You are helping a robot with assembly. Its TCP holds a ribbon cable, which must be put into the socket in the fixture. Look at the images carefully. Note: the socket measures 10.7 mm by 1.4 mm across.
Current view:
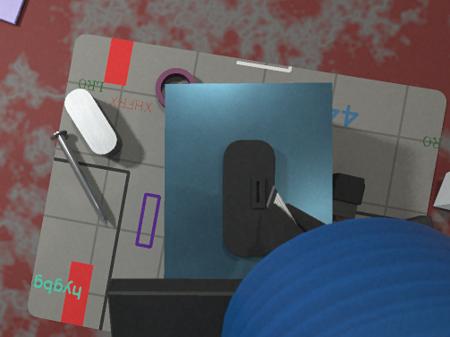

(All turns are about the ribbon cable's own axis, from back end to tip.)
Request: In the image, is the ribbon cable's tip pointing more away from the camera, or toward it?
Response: away
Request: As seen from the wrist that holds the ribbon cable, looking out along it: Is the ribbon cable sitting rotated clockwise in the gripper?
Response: yes
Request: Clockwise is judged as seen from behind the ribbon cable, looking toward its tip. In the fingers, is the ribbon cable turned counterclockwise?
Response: no
